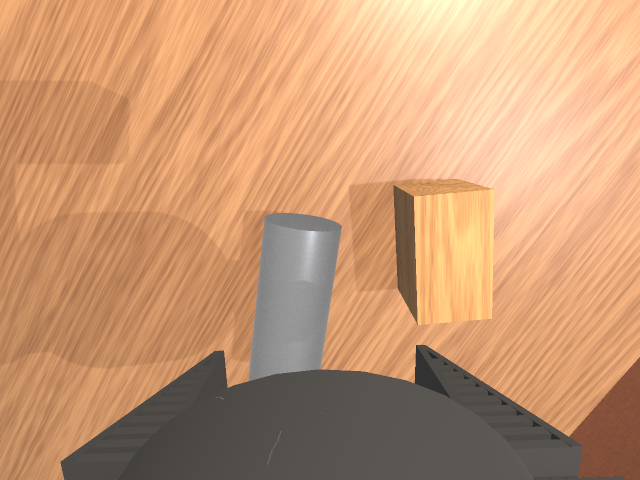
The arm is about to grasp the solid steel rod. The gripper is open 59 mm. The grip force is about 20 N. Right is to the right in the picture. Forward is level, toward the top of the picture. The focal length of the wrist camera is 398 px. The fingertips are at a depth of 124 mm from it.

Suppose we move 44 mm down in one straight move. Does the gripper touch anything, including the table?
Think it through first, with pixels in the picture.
Path of the gripper's tip: [320, 367] to [319, 309]
Height above the table: 82 mm to 38 mm
Nothing is in the way.
Answer: No.

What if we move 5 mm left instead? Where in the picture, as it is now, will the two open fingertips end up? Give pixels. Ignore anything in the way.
[208, 370] and [397, 365]

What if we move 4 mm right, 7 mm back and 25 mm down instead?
[252, 348] and [408, 344]

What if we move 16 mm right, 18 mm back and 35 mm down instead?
[285, 360] and [429, 355]

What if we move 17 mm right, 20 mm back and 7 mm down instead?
[283, 409] and [455, 404]
